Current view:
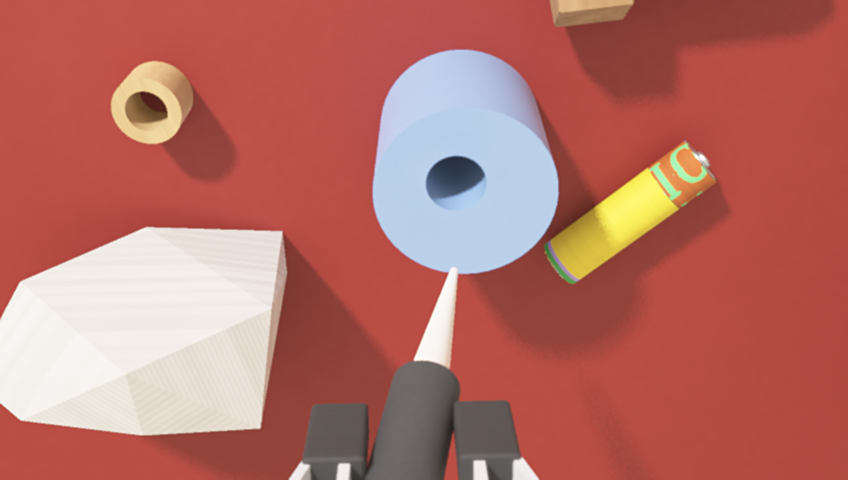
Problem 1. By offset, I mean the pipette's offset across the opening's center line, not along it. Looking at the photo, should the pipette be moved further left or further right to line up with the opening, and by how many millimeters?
Further right, 1.5 mm
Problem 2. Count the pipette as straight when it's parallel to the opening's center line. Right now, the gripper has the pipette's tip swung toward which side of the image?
Right
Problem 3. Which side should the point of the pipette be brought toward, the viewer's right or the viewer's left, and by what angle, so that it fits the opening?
The viewer's left, 9°
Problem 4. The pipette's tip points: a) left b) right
b
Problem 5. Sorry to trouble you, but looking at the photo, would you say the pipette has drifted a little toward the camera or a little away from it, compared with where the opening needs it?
away
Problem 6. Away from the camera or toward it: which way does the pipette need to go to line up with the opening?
toward
